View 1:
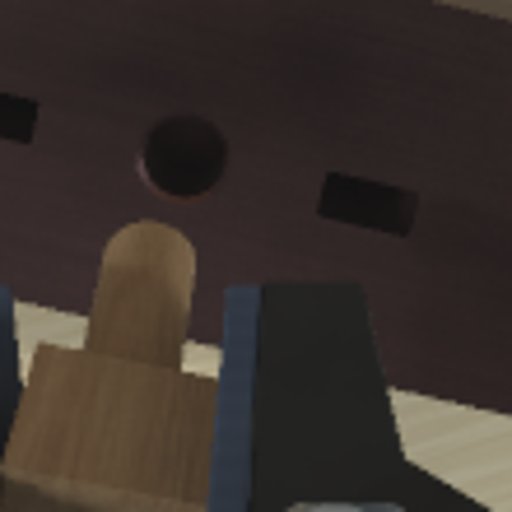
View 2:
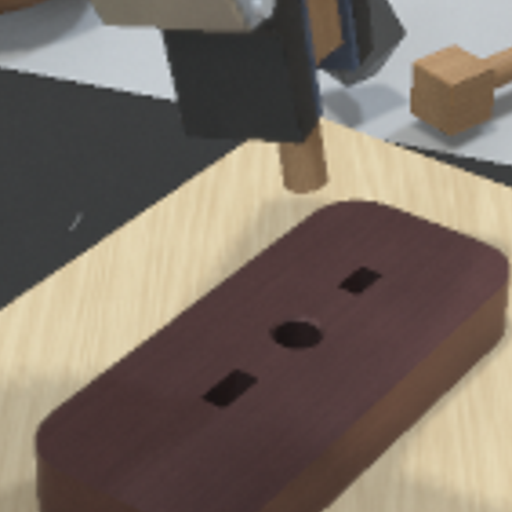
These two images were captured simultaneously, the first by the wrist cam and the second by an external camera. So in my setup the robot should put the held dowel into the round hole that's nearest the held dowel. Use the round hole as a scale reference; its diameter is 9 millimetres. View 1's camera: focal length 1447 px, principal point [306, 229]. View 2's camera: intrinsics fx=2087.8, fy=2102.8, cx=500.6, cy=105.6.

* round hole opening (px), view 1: [183, 159]
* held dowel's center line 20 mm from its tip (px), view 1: [124, 397]
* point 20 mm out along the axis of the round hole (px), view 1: [165, 221]
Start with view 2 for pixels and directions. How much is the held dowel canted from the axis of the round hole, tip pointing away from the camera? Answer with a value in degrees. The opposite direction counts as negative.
-3
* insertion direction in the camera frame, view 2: [-0.07, 0.87, 0.49]
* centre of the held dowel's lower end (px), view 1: [150, 261]
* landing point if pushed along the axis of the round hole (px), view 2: [301, 333]
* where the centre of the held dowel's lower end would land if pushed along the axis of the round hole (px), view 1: [183, 153]
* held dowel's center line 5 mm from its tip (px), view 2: [302, 157]
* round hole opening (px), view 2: [297, 332]
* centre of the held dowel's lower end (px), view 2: [306, 182]
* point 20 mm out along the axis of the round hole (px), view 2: [300, 240]
